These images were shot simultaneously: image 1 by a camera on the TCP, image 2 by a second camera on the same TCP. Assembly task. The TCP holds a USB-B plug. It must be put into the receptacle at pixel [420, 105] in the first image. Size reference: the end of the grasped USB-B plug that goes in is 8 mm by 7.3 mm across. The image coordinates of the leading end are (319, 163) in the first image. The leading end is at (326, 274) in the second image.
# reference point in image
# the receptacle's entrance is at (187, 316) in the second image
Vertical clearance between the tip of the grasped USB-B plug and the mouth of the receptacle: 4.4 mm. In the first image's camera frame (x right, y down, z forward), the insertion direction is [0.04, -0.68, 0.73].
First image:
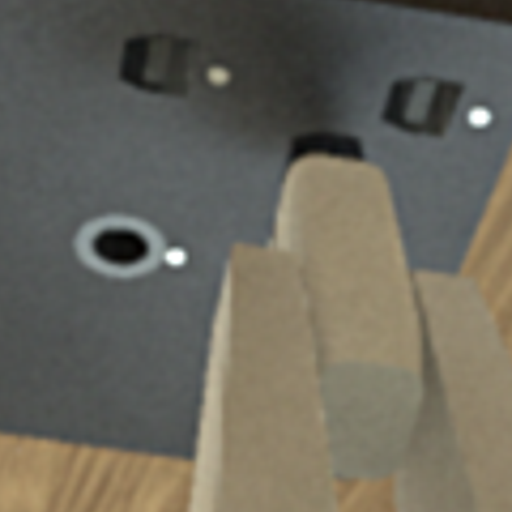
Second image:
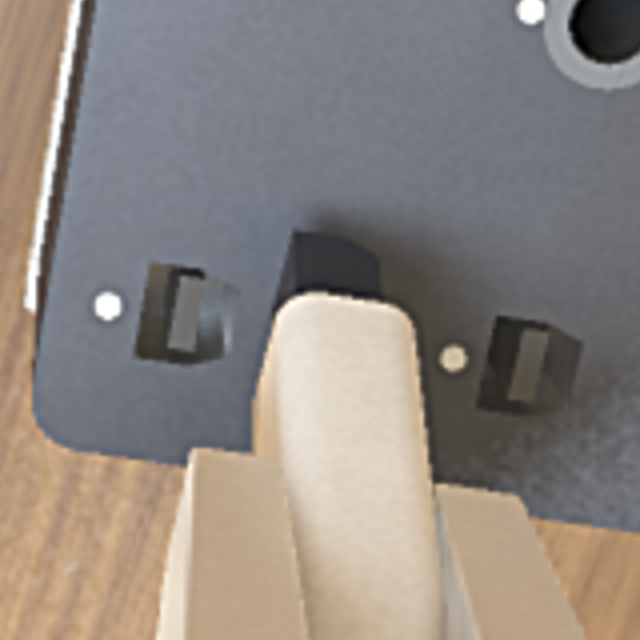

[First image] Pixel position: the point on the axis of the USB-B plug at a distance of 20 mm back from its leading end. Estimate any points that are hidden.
(334, 253)
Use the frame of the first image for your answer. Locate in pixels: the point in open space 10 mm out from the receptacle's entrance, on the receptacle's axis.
(425, 170)
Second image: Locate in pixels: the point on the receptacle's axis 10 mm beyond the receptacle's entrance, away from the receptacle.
(193, 357)
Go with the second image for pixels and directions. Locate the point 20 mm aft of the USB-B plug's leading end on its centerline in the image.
(336, 433)
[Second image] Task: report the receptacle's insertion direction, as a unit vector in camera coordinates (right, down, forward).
[-0.04, -0.30, 0.95]
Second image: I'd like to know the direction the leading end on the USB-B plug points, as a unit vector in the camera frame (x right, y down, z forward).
[0.02, -0.58, 0.82]
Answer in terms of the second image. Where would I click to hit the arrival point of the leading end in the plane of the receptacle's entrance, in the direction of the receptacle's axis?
(320, 258)
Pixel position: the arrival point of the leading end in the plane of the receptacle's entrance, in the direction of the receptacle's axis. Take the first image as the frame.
(319, 135)
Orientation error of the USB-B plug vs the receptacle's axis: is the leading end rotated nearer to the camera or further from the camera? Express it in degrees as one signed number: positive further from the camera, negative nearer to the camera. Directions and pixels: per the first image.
17.9
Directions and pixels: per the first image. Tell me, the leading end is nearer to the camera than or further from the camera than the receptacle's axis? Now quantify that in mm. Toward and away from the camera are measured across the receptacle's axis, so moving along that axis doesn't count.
3.9 mm further
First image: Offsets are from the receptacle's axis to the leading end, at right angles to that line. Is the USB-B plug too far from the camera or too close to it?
Too far from the camera, by 3.9 mm.
